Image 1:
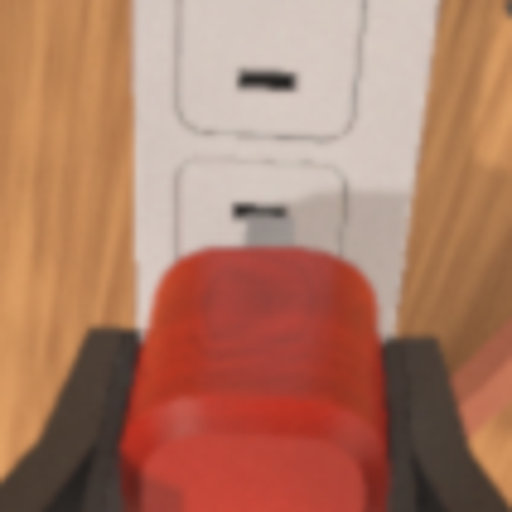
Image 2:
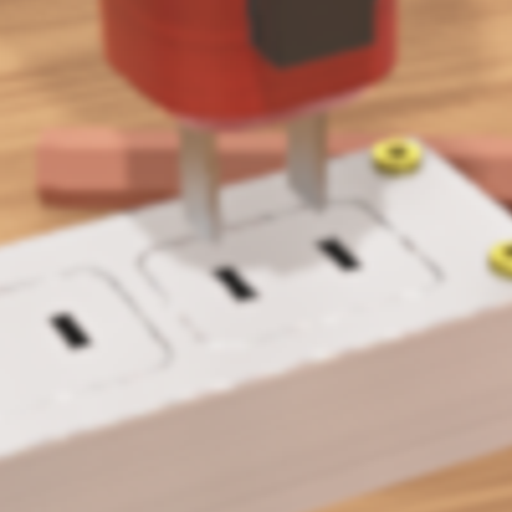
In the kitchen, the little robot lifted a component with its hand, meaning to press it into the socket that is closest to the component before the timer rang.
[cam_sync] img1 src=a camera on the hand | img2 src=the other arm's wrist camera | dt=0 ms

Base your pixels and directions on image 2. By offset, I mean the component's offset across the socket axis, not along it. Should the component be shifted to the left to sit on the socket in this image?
No
